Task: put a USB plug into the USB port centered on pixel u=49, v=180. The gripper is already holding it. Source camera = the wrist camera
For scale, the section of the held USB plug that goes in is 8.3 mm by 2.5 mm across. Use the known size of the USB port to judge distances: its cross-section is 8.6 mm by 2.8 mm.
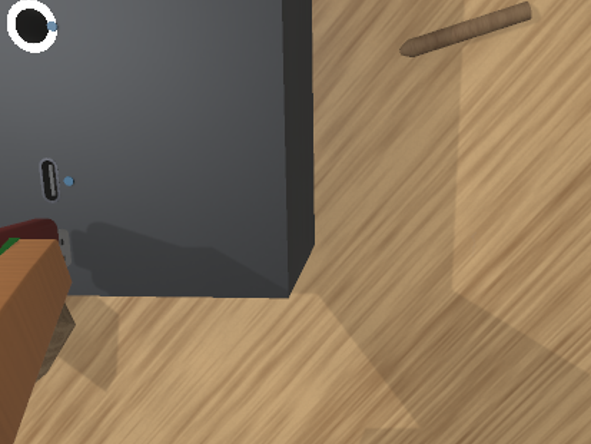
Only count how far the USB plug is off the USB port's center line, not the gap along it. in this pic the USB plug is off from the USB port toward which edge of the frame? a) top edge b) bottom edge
b
